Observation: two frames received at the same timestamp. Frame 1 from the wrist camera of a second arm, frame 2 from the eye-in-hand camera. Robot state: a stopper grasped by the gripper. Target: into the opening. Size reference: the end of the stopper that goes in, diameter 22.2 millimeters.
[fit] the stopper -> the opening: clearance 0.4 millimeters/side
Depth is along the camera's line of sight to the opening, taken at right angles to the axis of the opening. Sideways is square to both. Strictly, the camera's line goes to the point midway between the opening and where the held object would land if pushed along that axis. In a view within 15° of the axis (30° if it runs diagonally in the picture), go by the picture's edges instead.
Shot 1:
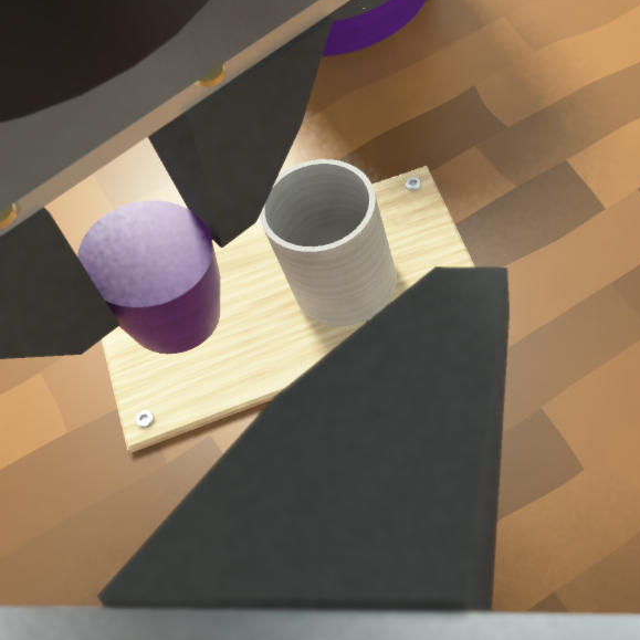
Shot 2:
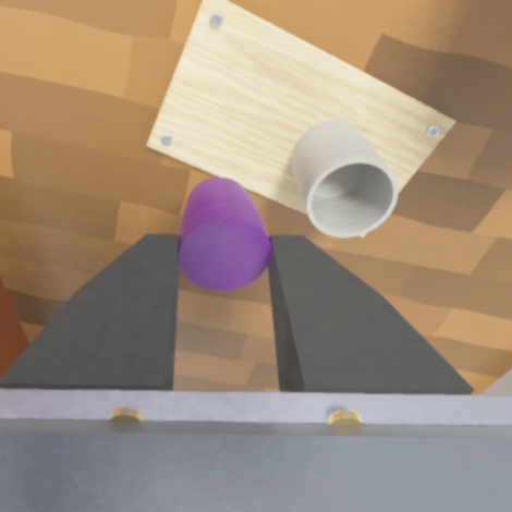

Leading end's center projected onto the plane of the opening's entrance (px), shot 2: (217, 201)
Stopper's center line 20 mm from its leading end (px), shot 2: (224, 249)
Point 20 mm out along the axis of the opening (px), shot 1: (295, 143)
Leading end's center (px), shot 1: (174, 315)
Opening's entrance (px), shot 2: (352, 200)
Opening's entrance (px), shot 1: (317, 204)
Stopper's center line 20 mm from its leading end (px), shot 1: (150, 261)
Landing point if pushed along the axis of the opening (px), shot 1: (176, 318)
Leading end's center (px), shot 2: (217, 203)
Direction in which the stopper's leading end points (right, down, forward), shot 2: [-0.05, -0.67, 0.74]
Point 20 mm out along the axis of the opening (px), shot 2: (372, 238)
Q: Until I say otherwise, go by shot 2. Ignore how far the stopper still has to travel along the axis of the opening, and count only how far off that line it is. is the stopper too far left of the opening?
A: yes
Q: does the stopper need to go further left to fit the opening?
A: no
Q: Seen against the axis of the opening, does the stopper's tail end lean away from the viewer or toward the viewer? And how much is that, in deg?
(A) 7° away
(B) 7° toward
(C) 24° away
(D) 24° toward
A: A
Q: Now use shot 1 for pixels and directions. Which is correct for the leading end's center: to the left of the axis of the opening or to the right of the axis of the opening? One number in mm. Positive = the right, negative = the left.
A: -36.3
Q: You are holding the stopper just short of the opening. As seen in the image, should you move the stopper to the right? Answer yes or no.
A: Yes
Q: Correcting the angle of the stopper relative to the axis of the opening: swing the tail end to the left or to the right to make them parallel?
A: Left
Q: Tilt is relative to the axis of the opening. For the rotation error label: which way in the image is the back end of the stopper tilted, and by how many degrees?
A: Right, 6°
